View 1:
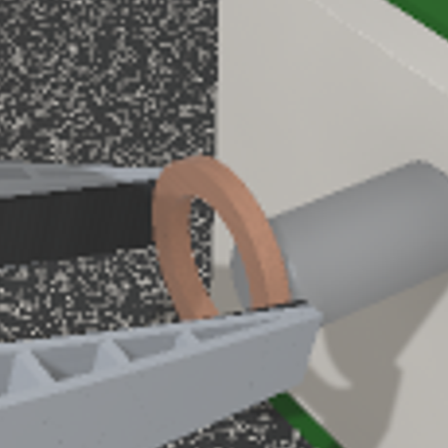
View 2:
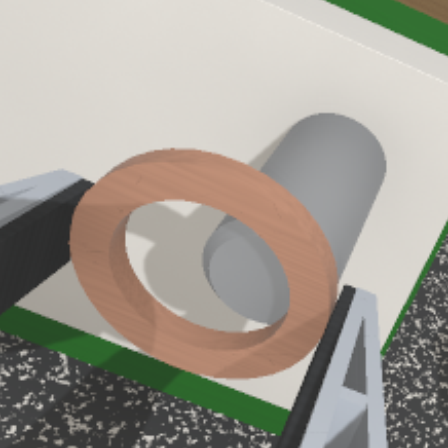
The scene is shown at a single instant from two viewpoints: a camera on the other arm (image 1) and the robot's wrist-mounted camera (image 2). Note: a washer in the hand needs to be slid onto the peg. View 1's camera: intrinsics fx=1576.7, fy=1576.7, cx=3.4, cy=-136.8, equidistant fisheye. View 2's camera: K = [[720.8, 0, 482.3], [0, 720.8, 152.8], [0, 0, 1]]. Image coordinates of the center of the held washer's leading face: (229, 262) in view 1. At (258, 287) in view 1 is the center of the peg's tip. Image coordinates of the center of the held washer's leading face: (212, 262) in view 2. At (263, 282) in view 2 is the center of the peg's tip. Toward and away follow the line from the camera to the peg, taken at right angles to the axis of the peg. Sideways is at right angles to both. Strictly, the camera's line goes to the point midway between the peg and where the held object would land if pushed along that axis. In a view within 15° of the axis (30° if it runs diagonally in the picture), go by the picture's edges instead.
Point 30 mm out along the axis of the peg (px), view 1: (108, 346)
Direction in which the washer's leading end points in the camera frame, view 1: [0.91, -0.21, 0.37]
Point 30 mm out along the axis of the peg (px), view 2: (172, 438)
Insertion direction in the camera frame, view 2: [0.11, -0.48, 0.87]
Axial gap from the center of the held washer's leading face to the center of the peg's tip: 1 mm
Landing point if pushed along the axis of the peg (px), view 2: (214, 260)
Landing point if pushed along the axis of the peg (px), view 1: (232, 261)

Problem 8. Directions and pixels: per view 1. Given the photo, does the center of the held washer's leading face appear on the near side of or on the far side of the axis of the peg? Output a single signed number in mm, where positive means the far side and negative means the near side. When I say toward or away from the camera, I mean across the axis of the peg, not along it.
6

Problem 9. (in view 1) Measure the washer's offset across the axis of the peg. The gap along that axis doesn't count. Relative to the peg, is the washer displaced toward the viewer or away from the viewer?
Away from the viewer

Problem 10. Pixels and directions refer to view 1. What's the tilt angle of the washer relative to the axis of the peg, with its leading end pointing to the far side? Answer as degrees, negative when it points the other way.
-1
